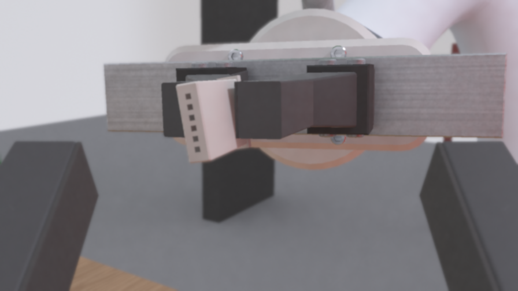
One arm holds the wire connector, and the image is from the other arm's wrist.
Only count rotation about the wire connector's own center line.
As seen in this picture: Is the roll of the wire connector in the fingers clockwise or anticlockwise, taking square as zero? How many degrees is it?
Anticlockwise, 8 degrees
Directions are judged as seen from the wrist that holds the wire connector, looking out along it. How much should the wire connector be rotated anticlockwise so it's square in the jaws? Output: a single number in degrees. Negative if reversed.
+8
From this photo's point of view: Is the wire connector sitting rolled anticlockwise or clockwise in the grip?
Anticlockwise
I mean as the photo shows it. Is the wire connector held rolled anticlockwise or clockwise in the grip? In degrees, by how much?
Anticlockwise, 8 degrees
